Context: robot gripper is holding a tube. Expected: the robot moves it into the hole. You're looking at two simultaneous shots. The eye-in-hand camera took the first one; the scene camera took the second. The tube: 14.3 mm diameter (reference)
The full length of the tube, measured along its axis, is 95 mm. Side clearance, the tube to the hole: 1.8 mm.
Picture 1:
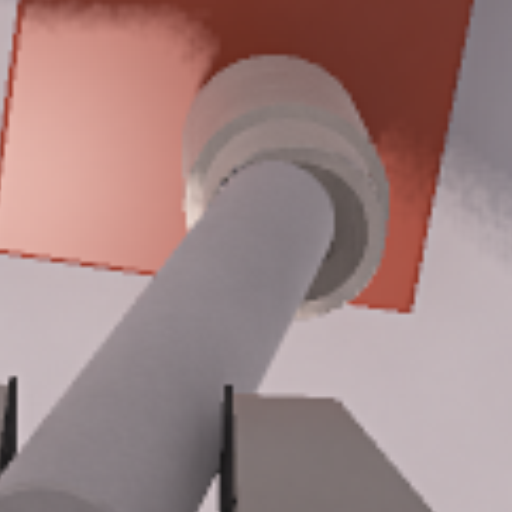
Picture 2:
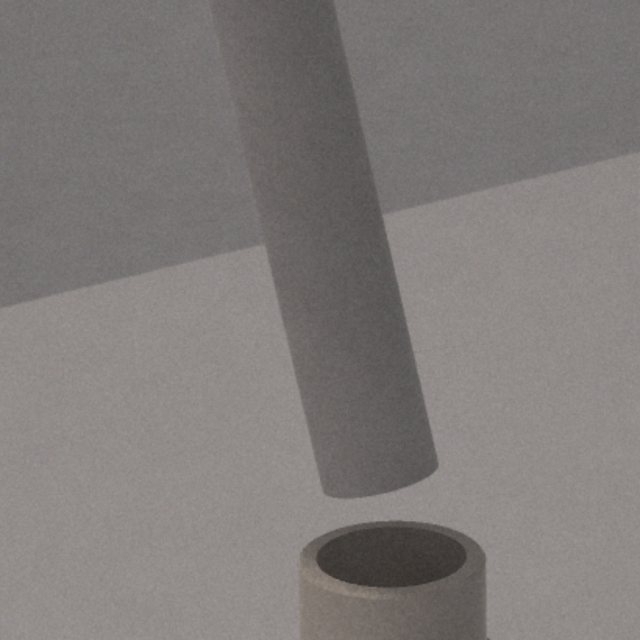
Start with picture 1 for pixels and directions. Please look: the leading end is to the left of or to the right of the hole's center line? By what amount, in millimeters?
2.0 mm left
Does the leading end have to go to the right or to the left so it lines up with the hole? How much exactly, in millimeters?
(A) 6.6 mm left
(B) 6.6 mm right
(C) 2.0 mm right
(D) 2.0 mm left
C
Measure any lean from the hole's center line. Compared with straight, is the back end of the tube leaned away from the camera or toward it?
Toward the camera
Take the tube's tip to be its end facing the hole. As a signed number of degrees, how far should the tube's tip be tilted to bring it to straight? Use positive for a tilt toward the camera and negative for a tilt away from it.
+3°
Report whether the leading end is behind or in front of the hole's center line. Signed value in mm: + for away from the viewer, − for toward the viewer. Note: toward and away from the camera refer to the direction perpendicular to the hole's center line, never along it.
-4.7
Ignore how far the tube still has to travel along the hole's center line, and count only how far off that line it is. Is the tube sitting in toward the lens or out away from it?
in
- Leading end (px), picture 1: [274, 219]
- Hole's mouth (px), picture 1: [294, 233]
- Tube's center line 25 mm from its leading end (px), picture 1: [235, 282]
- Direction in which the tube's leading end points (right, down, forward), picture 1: [0.23, -0.25, 0.94]
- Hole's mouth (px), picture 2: [391, 556]
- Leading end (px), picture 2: [380, 477]
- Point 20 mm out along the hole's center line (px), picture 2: [388, 397]
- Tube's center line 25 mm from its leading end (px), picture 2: [334, 277]
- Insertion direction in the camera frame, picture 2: [0.01, 0.97, 0.26]
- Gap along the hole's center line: 8.1 mm
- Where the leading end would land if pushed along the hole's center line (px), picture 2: [381, 540]
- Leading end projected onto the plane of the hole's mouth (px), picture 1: [270, 201]
